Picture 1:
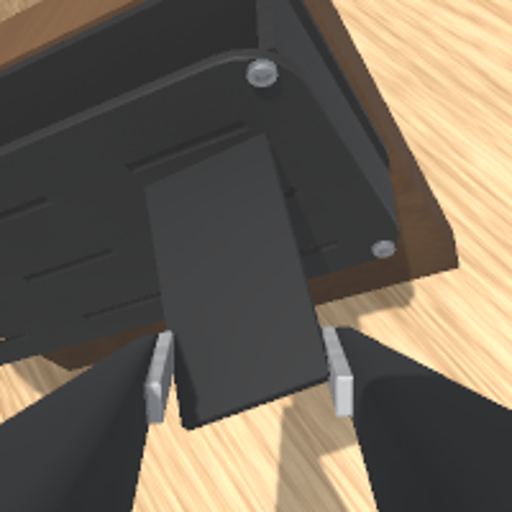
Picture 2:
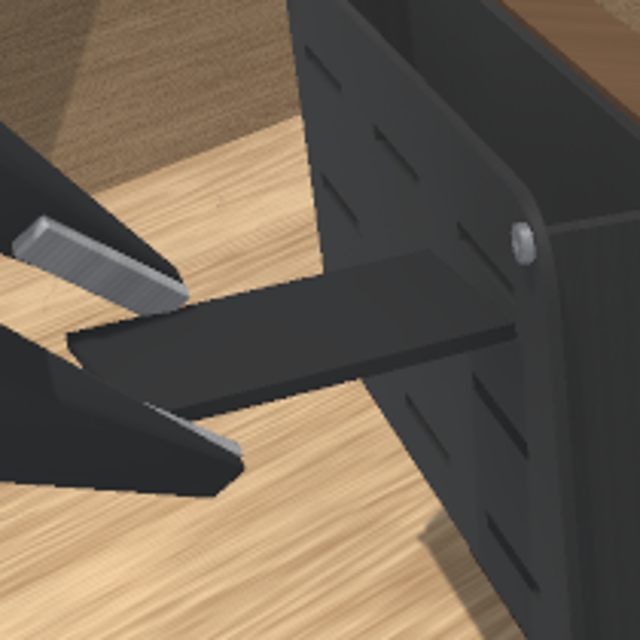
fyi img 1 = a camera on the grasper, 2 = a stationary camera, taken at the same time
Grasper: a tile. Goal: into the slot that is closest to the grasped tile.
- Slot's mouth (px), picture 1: (185, 147)
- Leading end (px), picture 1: (205, 163)
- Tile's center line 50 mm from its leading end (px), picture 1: (252, 385)
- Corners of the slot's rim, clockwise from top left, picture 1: (123, 165), (242, 119), (249, 129), (132, 173)
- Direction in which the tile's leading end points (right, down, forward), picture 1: [-0.17, -0.84, 0.52]
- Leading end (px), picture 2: (472, 292)
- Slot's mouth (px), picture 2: (485, 262)
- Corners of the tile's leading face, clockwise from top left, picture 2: (430, 248), (516, 322), (516, 339), (431, 264)
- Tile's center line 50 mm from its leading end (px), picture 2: (125, 377)
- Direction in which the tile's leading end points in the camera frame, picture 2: [0.84, -0.31, 0.45]
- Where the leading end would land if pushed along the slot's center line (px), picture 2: (493, 288)
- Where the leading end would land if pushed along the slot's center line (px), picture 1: (205, 150)

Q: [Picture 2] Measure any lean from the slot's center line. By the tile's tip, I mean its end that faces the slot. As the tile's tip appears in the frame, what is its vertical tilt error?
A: Tip tilted up

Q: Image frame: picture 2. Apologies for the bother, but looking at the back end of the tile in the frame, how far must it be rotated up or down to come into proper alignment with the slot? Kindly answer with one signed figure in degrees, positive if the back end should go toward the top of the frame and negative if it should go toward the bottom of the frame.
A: +3°

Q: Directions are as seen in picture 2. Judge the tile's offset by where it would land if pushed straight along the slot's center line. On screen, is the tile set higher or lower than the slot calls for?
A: lower

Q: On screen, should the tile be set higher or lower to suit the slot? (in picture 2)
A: higher

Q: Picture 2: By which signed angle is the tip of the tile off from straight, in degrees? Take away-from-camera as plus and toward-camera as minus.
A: +9°

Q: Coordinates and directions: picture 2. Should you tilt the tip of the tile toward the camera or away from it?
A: toward

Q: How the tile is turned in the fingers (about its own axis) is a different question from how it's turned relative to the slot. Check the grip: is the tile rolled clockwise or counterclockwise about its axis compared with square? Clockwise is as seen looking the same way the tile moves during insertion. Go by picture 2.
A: Counterclockwise

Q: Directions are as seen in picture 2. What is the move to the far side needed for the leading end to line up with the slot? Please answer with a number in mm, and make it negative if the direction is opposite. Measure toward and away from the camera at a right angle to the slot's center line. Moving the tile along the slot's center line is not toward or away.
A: 1.7

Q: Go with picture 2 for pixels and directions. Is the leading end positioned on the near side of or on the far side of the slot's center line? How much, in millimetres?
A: Near side, 1.7 mm

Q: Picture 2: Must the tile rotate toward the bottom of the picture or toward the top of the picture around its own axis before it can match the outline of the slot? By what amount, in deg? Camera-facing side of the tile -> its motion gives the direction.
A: Up, 4 degrees
